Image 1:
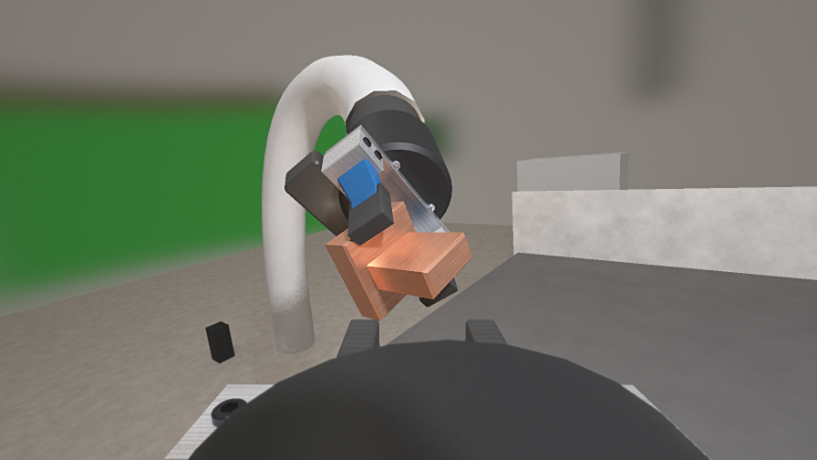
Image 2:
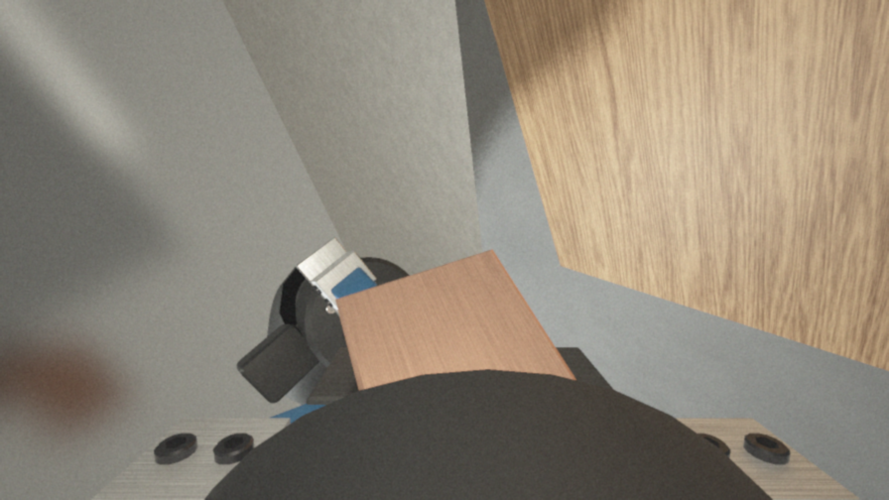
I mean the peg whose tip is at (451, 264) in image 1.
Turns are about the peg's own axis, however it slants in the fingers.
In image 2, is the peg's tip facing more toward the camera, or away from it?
away

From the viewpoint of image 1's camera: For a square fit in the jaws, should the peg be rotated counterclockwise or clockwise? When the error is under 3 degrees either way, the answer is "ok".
counterclockwise

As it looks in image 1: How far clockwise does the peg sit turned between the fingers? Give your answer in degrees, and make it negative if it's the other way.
+22

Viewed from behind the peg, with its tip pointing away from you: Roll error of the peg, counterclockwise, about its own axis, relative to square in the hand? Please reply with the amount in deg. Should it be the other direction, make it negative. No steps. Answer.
+22

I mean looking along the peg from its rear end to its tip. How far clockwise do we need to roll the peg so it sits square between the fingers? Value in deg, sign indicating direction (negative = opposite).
+22
